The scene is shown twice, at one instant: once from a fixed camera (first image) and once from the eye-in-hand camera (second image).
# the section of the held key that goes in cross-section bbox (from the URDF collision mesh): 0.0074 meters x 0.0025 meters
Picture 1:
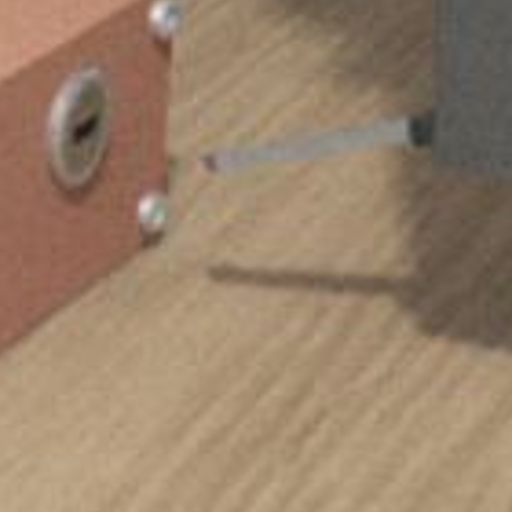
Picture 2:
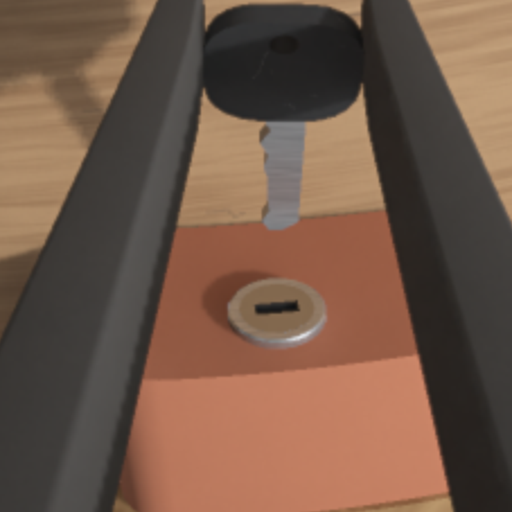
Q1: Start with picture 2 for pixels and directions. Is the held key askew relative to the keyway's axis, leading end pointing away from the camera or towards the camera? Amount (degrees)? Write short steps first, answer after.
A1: If it were straight, the held key would be seen about 51° from end-on
It's seen about 30° from end-on
Its tail end leans 51 - 30 = 21° towards the camera, so its leading end points away from the camera
Answer: away, 21°
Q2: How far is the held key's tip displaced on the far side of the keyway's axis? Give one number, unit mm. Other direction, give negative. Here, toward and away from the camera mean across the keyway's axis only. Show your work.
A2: Picture 2: leading end at (275, 223), keyway at (276, 308)
Picture 1: leading end at (208, 162), keyway at (85, 129)
Let g be the gap along the axis, d the offset away from picture 2's camera, and s the offset to the right in picture 2
s ≈ 0.1 mm
In picture 2 it looks 14.8 mm out along the axis: 0.73 g + 0.69 d = 14.8
In picture 1 it looks 0.9 mm across the axis (down is positive): 0.96 d + 0.28 s = 0.9
Solving: g = 19.4 mm, d = 0.9 mm
Answer: 0.9
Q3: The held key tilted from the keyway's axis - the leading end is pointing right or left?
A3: left
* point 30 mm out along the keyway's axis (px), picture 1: (278, 171)
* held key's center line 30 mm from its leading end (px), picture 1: (405, 129)
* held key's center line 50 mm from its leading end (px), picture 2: (284, 36)
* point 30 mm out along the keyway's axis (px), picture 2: (274, 179)
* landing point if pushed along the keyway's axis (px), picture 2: (277, 304)
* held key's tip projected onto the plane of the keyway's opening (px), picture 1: (84, 135)
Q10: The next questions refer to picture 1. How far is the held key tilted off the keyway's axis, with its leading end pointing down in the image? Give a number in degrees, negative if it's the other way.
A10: 20
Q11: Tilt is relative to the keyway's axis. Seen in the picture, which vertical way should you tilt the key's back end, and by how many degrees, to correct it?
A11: Down, 20°
